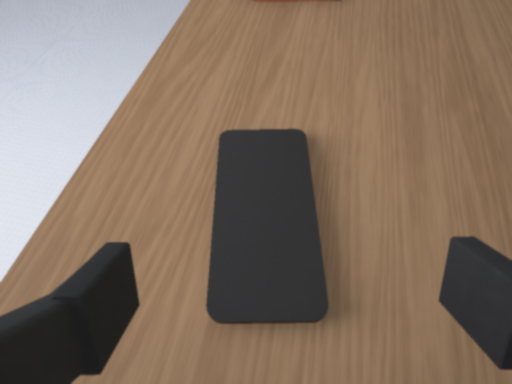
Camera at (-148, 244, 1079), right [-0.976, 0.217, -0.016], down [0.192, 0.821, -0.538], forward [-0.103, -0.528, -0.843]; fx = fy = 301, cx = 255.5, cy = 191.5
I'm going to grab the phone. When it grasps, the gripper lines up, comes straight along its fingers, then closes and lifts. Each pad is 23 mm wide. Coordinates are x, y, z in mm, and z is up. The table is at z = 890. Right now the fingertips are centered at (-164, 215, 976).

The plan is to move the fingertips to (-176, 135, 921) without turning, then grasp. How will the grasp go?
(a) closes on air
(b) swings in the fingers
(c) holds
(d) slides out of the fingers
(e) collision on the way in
a

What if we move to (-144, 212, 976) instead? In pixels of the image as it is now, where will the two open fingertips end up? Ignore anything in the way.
(75, 278) and (383, 274)

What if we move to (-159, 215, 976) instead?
(122, 278) and (431, 273)
